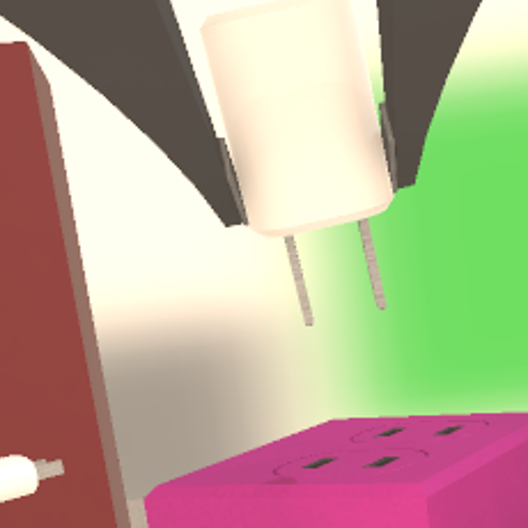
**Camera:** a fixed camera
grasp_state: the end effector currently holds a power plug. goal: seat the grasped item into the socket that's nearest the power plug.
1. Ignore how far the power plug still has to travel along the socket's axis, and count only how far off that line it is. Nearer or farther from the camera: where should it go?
nearer
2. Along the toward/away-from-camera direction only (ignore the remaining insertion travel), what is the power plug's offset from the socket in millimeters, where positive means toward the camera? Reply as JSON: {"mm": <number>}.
{"mm": -3.6}
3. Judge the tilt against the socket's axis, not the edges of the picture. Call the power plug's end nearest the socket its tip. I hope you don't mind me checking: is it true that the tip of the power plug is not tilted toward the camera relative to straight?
Yes
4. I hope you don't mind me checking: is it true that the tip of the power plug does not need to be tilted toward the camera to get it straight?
No
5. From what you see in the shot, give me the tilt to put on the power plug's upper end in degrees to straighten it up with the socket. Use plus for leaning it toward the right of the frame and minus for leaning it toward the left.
6°
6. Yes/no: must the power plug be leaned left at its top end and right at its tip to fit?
no
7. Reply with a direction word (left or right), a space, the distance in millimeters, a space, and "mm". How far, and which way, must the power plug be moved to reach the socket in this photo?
left 2.5 mm
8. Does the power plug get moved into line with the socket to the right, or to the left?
left
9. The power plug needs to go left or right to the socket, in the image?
Left
